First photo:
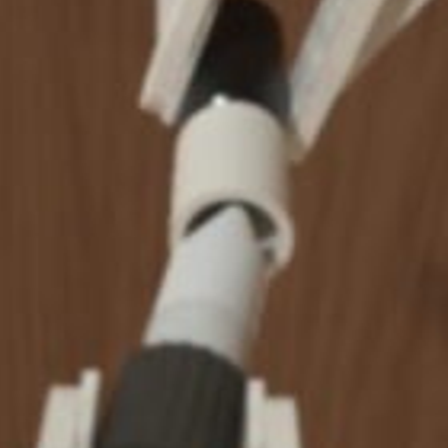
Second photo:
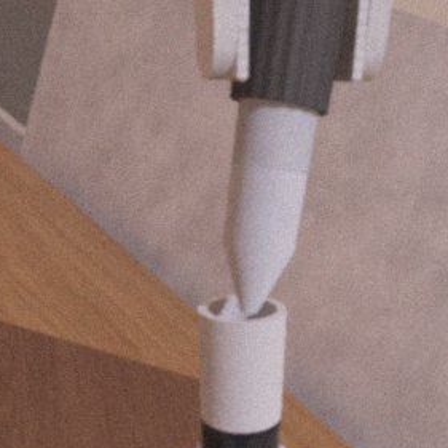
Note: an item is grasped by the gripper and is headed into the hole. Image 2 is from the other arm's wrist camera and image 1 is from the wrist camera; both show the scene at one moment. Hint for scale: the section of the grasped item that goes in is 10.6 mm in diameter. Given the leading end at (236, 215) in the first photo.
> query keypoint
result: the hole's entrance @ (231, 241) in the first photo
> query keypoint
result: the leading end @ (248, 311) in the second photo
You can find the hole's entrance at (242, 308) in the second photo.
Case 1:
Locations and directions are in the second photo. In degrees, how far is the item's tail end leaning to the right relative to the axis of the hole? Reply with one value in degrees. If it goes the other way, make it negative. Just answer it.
8
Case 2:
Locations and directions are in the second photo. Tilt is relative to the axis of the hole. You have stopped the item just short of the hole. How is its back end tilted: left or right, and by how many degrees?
Right, 8°
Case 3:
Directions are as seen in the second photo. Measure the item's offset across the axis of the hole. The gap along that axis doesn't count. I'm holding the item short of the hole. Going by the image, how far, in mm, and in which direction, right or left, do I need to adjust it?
1.0 mm, left
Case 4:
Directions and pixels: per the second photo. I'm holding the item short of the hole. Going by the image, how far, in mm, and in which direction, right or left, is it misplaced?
1.0 mm, right
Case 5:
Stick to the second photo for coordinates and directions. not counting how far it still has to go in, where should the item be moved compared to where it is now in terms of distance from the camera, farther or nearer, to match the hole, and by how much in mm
farther, 3.8 mm
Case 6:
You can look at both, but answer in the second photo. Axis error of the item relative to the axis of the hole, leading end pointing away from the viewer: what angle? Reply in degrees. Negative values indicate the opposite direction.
-8
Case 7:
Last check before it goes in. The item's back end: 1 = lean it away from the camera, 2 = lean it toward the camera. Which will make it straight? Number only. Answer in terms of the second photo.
2
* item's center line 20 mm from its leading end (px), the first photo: (200, 339)
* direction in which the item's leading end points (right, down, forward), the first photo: [0.20, -0.76, 0.61]
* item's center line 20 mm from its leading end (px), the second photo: (270, 165)
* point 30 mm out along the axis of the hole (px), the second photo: (245, 80)
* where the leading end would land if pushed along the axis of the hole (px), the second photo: (248, 316)
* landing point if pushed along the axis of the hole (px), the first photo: (236, 212)
